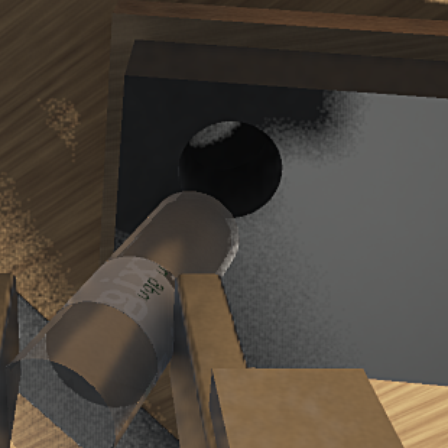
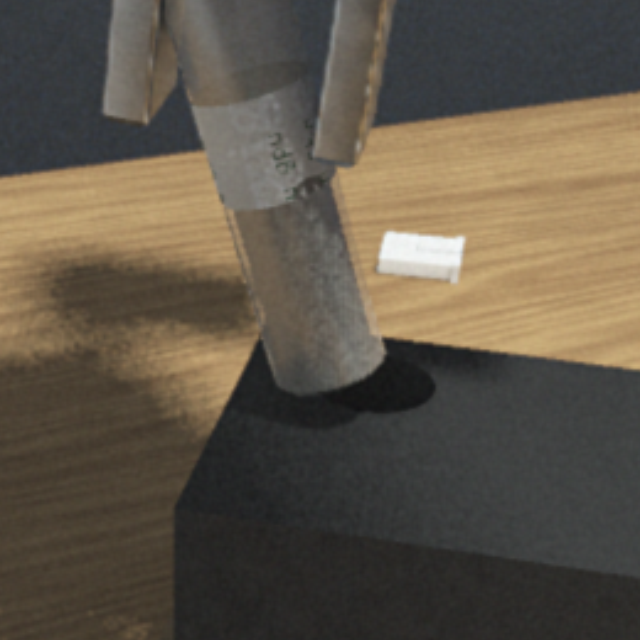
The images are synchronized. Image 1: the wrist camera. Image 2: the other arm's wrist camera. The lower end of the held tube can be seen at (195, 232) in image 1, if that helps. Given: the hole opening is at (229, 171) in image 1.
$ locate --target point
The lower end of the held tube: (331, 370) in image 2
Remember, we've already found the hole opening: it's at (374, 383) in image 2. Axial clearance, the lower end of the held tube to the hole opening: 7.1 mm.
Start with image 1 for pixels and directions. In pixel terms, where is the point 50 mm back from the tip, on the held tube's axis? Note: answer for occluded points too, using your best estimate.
(96, 360)
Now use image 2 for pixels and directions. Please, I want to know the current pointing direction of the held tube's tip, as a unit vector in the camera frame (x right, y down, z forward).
[0.26, 0.83, 0.49]
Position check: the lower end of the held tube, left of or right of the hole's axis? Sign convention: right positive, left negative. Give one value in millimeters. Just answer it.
-7.3
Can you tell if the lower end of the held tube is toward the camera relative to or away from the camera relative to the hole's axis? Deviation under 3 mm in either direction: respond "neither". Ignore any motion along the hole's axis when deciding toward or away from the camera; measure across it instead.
Toward
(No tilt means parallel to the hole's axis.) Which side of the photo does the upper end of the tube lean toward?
The left.
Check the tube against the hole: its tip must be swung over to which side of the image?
Left
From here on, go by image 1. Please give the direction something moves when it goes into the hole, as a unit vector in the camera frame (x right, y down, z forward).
[0.09, -0.44, 0.89]
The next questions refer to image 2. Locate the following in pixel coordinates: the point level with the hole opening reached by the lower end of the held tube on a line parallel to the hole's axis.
(328, 408)
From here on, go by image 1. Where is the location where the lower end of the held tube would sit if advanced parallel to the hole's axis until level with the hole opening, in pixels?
(195, 217)
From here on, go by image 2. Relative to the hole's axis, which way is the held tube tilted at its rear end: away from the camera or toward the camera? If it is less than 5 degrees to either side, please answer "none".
none
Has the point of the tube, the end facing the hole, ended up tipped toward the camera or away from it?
Toward the camera
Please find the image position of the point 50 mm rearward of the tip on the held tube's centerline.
(247, 74)
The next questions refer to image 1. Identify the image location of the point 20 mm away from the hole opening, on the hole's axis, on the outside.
(235, 210)
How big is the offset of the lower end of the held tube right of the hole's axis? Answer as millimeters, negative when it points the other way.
-7.8
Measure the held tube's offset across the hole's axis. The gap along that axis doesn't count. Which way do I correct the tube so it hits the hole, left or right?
right
